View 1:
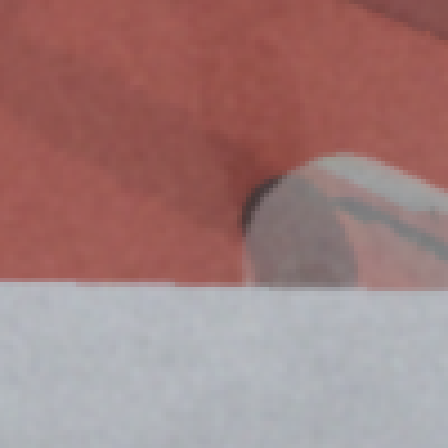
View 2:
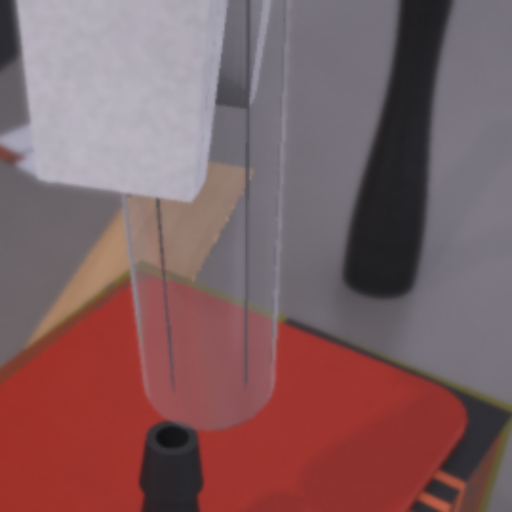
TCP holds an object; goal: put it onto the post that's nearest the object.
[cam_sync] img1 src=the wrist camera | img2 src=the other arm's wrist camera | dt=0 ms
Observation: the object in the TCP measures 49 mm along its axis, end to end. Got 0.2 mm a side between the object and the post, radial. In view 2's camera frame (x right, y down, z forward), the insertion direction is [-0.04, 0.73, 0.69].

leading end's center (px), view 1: (340, 256)
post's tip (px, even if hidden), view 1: (314, 287)
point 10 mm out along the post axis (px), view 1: (327, 316)
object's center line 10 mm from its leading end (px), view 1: (392, 285)
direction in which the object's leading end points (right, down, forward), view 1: [-0.41, -0.26, 0.88]
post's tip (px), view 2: (172, 437)
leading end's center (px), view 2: (209, 379)
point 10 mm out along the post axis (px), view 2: (173, 363)
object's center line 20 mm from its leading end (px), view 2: (203, 234)
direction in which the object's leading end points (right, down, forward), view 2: [0.03, 0.55, 0.84]
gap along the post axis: 0.9 cm
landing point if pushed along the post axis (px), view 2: (205, 448)
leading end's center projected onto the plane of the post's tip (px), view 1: (327, 231)
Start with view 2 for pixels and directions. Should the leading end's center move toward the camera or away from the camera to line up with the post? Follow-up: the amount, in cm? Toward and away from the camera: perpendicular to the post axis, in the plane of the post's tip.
away, 0.2 cm
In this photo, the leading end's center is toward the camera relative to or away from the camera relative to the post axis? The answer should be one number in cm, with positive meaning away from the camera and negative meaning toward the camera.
-0.2
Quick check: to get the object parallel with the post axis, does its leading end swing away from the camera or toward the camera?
toward
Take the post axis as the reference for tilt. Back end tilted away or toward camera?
toward
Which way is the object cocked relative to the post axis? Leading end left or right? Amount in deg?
right, 3°
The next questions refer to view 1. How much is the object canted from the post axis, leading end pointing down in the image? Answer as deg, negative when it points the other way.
-1
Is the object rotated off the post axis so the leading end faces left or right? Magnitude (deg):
left, 14°
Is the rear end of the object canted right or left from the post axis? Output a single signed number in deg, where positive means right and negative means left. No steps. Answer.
14
